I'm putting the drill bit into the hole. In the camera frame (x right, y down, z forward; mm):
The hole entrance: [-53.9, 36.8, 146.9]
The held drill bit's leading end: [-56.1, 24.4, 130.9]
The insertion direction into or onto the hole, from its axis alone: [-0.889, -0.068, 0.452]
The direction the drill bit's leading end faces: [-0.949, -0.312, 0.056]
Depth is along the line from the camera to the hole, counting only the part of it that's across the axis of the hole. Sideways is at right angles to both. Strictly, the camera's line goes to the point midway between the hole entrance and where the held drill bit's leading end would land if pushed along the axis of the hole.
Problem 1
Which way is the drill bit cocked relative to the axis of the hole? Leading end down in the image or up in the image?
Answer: up

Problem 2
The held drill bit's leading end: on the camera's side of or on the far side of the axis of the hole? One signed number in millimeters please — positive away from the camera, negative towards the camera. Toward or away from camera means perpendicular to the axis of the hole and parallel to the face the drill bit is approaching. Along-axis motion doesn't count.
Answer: -19

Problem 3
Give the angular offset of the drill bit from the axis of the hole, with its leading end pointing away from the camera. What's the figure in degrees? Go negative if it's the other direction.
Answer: -27

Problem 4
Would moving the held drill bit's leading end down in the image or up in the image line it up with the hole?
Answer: down
